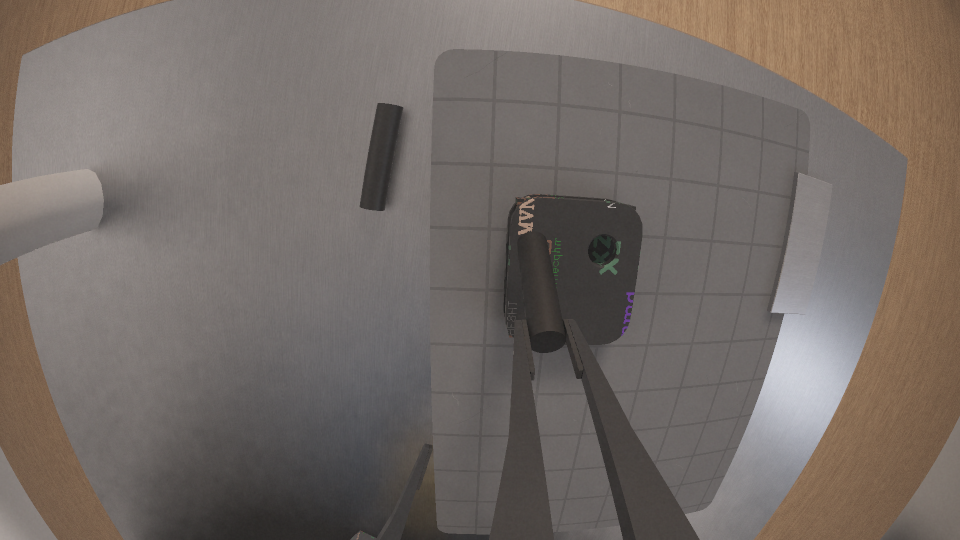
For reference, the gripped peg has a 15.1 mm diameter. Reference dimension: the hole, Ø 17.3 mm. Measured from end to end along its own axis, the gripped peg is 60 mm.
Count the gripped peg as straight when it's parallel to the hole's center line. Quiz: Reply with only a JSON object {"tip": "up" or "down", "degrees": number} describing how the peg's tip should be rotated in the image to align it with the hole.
{"tip": "down", "degrees": 28.7}

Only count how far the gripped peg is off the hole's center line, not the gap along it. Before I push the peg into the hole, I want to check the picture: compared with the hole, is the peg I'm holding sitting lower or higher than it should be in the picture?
higher

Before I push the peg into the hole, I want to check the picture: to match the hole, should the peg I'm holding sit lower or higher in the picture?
lower

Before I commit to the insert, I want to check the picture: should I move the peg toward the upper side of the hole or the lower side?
Move it toward the lower side in the picture.

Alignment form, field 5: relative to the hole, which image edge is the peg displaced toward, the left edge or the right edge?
Left edge

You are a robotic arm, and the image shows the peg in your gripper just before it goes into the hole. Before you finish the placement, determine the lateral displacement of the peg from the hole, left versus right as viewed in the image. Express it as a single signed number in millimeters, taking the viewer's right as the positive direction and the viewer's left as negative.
-43.0 mm

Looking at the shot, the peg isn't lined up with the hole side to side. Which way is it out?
Left
